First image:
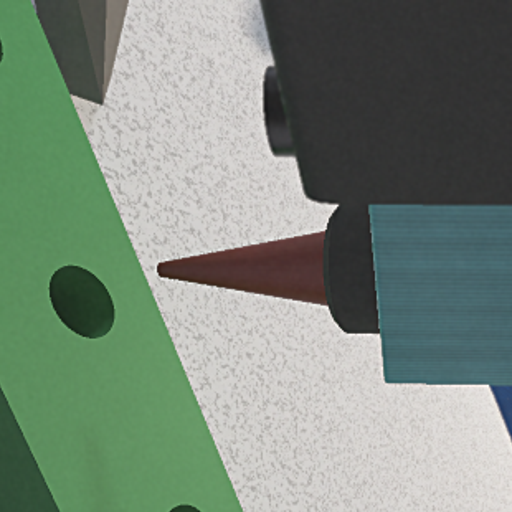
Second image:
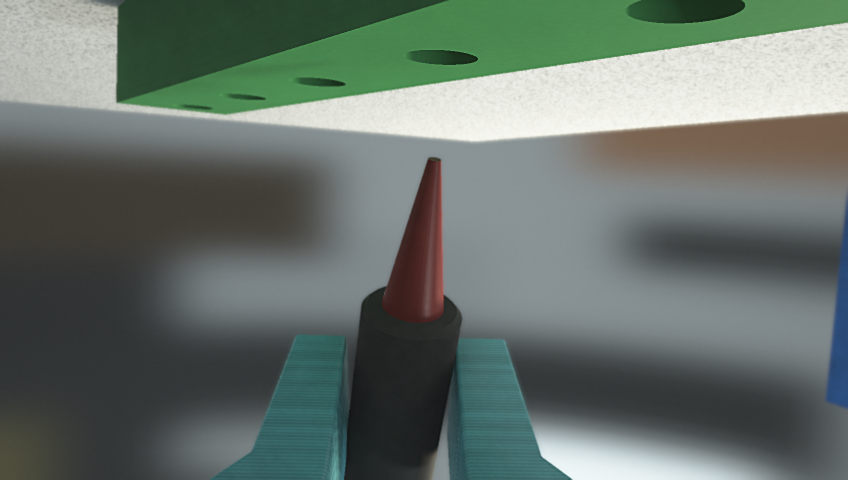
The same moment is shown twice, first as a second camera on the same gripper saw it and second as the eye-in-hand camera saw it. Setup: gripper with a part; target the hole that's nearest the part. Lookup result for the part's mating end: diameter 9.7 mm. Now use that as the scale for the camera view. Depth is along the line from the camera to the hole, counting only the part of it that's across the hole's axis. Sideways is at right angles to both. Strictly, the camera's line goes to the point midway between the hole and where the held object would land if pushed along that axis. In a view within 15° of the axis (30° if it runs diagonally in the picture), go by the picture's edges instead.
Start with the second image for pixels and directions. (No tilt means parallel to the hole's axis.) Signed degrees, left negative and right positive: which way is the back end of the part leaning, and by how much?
-5°

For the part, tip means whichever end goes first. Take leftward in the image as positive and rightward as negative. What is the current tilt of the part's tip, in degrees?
-5°

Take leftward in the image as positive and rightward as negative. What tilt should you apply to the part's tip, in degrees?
5°

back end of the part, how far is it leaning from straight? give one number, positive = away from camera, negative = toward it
+19°

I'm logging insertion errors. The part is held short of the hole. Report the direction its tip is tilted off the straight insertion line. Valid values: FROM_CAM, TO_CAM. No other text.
TO_CAM
